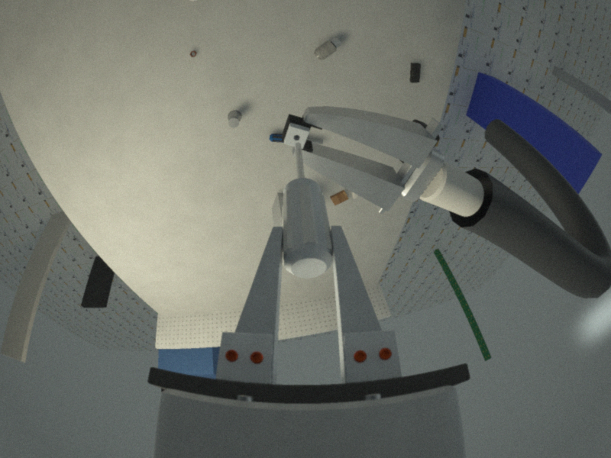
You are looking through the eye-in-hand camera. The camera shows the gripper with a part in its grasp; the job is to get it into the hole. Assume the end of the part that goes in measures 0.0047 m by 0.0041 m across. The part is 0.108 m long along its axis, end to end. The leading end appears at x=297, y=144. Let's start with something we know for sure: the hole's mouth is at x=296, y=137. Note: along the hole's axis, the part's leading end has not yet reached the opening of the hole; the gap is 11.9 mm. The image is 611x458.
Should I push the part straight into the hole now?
No. Roll the part 5 deg clockwise, as seen from its rear end. Then guide it straight in.
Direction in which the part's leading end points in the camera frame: [-0.07, -0.73, 0.68]
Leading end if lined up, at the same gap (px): x=297, y=144
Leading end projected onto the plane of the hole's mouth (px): x=297, y=137
